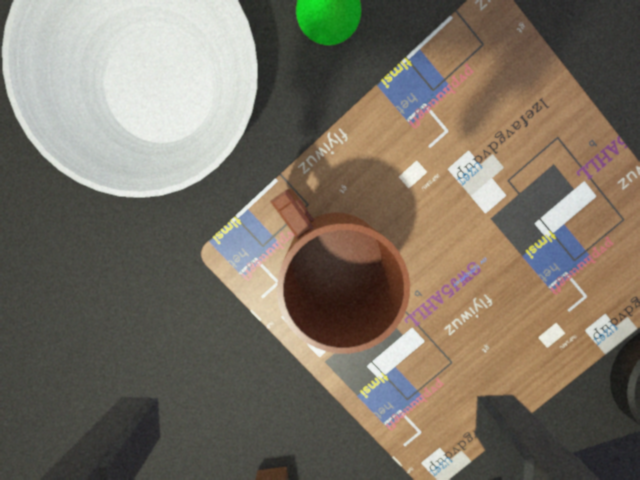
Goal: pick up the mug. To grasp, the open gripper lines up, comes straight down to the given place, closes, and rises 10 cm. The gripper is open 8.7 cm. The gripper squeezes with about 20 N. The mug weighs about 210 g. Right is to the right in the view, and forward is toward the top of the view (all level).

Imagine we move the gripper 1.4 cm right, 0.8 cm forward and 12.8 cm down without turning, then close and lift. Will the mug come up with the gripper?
Yes.

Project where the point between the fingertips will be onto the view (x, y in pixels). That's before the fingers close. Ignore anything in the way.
[340, 278]

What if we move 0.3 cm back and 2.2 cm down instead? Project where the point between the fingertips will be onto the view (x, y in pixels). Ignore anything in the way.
[317, 386]

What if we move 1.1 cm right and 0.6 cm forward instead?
[359, 394]

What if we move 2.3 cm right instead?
[401, 415]

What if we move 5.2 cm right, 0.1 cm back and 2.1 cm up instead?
[547, 472]
